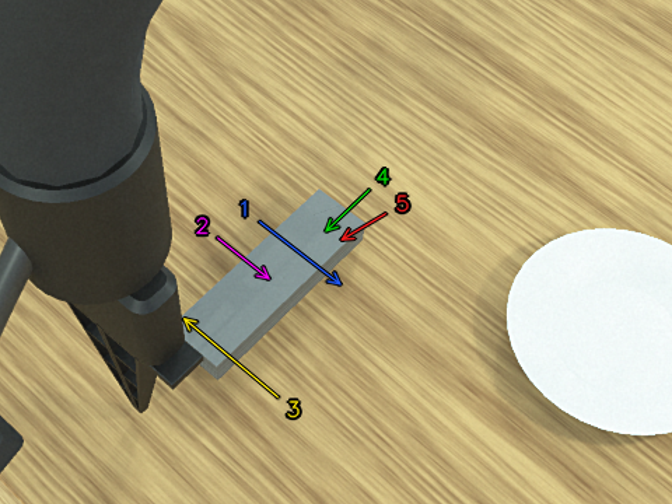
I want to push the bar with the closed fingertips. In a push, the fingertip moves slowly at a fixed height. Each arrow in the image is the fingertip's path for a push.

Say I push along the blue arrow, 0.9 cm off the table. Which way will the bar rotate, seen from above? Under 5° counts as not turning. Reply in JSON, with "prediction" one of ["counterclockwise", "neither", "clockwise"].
{"prediction": "clockwise"}
